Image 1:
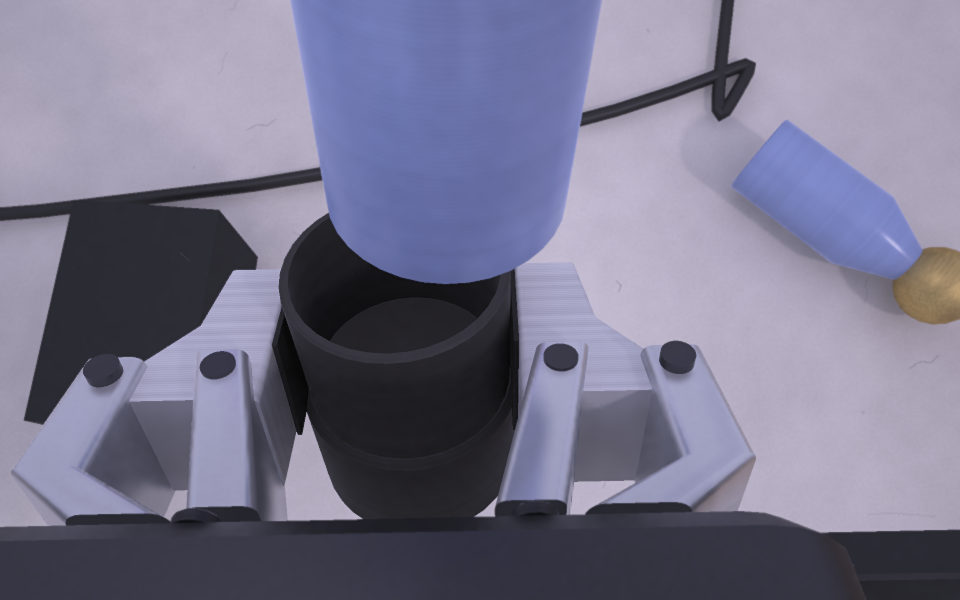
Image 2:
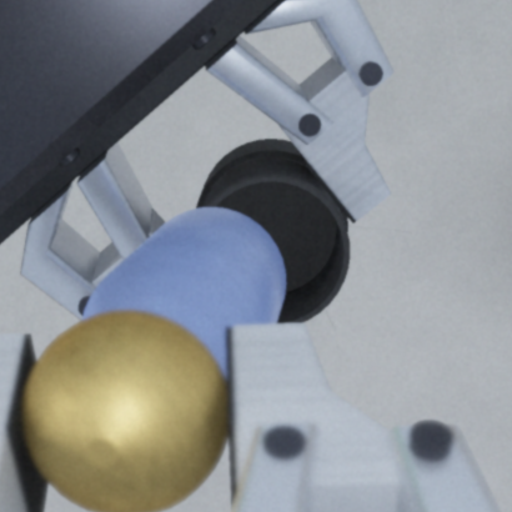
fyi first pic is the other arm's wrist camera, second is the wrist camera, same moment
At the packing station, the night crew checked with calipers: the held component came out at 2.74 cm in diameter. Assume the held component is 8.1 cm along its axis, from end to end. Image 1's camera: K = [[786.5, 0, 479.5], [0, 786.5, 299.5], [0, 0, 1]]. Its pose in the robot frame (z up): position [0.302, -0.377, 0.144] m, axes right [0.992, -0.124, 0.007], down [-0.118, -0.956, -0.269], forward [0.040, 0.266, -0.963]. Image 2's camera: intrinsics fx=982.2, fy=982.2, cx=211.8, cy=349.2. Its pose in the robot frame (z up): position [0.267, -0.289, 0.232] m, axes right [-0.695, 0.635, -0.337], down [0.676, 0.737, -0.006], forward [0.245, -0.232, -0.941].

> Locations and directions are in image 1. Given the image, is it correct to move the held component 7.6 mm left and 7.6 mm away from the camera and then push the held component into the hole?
Not yet. Swing the held component's back end 3° left and 5° away from the camera, pivoting on its leading end. Then make that move, and slide it straight in.
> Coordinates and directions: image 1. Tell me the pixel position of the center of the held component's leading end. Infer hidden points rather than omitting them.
(447, 191)
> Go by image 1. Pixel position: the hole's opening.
(394, 268)
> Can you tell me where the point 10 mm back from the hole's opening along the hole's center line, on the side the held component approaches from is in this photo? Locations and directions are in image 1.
(386, 215)
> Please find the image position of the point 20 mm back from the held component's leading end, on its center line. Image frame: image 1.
(446, 43)
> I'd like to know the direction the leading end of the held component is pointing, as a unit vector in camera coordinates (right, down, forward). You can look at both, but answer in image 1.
[-0.03, 0.59, 0.81]
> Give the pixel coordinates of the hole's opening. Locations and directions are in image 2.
(270, 254)
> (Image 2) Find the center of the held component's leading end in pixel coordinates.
(212, 280)
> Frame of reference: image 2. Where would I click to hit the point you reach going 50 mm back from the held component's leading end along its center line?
(159, 363)
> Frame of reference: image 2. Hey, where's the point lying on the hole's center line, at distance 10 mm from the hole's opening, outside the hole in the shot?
(270, 266)
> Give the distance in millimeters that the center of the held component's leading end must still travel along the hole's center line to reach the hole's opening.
19.7 mm
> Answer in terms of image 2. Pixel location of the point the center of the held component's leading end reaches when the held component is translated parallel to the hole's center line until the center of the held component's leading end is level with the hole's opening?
(217, 255)
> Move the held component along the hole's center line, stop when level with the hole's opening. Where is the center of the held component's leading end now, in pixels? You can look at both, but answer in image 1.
(454, 303)
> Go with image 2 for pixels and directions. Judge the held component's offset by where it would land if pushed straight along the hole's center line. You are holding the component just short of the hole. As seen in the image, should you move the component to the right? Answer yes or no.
Yes
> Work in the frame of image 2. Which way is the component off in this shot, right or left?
It's off to the left.
